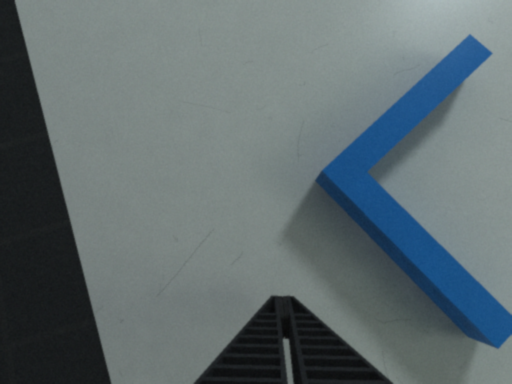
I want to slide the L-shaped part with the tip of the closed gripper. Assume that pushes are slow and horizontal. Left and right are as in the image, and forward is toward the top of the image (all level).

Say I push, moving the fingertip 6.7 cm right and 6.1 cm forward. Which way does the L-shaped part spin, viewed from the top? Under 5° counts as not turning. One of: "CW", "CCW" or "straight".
straight

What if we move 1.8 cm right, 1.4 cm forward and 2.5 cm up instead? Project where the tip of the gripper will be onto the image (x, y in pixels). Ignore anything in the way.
(329, 280)

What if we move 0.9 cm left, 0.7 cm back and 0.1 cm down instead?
(262, 319)
